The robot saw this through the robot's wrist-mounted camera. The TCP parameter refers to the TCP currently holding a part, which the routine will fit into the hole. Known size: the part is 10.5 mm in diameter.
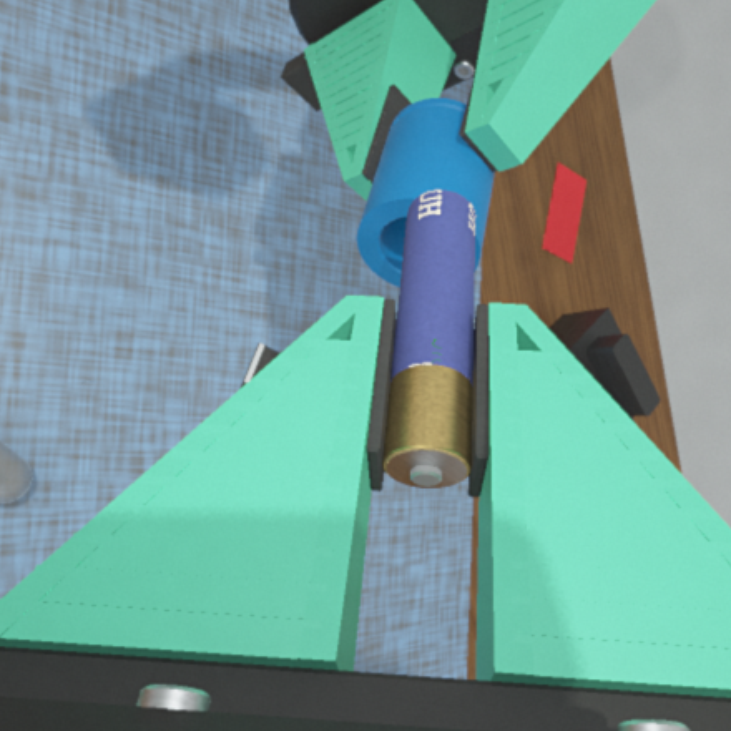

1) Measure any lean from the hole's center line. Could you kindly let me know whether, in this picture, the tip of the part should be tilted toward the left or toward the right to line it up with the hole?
The tip should be tilted toward the right.

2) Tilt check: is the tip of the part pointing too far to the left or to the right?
left

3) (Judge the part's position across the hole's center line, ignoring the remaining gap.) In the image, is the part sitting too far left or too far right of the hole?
Right

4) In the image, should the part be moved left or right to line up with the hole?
Left

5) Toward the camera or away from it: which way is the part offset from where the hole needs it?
Toward

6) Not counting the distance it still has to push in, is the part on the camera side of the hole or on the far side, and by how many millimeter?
On the camera side, 10.8 mm.
